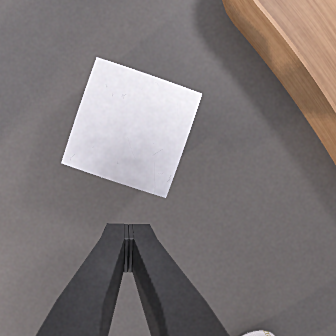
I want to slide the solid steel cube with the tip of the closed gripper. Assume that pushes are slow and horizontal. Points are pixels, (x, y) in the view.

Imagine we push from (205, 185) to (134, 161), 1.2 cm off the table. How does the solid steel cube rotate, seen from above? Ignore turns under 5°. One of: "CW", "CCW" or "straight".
CW
